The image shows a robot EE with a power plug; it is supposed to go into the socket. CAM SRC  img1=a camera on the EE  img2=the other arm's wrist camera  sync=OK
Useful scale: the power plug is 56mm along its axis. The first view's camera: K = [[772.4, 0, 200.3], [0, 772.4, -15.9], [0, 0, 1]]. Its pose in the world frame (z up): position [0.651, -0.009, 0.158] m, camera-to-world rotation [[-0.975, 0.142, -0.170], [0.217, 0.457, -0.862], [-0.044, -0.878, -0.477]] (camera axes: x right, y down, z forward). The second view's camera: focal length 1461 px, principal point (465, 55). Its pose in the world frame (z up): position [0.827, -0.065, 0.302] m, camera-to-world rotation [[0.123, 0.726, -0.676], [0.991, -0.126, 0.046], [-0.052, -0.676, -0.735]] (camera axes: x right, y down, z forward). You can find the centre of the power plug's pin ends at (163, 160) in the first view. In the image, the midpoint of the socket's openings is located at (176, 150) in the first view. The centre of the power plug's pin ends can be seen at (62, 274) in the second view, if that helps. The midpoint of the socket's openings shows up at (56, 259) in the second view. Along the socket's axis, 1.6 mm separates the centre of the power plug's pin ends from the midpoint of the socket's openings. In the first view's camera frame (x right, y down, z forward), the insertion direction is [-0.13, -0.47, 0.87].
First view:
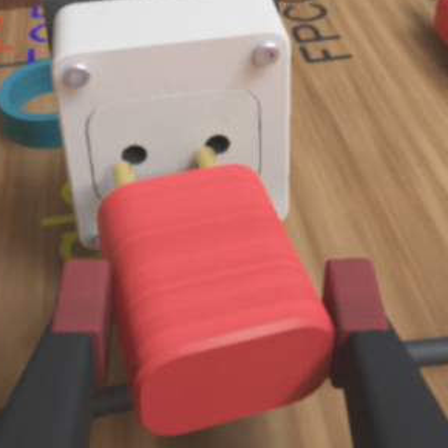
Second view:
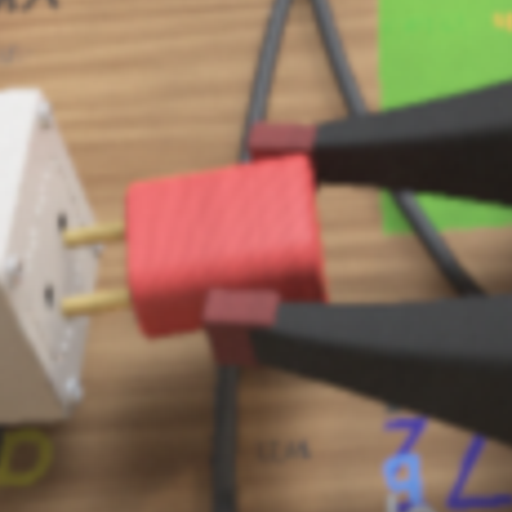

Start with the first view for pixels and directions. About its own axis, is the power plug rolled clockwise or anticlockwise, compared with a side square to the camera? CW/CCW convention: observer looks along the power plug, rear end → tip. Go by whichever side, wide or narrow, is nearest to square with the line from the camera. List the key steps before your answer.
Across its tip, its midline runs from (112, 169) to (212, 151)
Square to the camera, that would run from (114, 178) to (211, 142)
So it's rolled about 13° clockwise
Final answer: clockwise
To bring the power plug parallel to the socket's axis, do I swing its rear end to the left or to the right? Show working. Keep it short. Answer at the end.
Tip at (163, 160)
50 mm back along its center line: (228, 349)
If it were straight, that would be at (190, 357)
The difference has a component of 38.5 px to the right
At about 5.89 px/mm, that's 38.5 / 5.89 = 6.5 mm
Its rear end leans asin(6.5 / 50) = 7° that way, so its tip points to the left
Final answer: left
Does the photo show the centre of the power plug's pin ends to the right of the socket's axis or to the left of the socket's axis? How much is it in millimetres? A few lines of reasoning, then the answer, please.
Tip at (163, 160), socket at (176, 150)
Gap along the axis ≈ 1.6 mm
Pushed straight in, it lands at (162, 155)
Its miss has a component of 14.2 px to the left
Scale that way ≈ 4.4 px/mm
Offset = 14.2 / 4.4 = 3.2 mm
Final answer: left, 3.2 mm
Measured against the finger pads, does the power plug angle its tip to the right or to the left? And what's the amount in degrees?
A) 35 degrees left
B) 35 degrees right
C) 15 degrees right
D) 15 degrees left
D
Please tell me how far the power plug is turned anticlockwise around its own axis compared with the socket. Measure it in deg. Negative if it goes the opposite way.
-3
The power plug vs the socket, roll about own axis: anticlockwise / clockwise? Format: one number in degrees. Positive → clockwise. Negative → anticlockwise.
3
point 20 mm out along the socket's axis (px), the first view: (186, 213)
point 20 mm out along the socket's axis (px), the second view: (147, 253)
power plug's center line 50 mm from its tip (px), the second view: (290, 235)
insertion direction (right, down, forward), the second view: [-1.00, 0.06, 0.01]
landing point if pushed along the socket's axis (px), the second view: (55, 274)
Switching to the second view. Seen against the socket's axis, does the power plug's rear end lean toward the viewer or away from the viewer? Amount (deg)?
away, 4 degrees
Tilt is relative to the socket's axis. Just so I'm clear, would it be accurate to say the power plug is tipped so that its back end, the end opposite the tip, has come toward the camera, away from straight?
No
